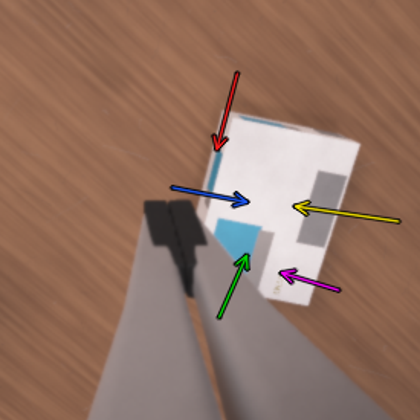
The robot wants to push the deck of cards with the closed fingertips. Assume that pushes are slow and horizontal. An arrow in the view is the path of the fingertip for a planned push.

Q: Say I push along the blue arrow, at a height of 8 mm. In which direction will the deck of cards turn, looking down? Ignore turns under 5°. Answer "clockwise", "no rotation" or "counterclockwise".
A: no rotation
